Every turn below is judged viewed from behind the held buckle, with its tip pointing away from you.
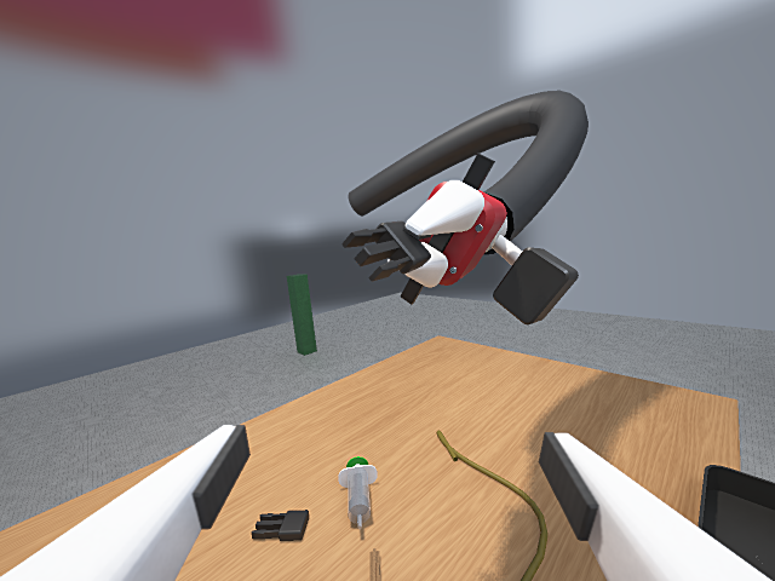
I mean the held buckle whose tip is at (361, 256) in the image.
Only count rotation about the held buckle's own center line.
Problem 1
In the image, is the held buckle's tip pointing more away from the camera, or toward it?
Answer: toward
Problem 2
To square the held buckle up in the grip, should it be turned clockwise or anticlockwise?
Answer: clockwise
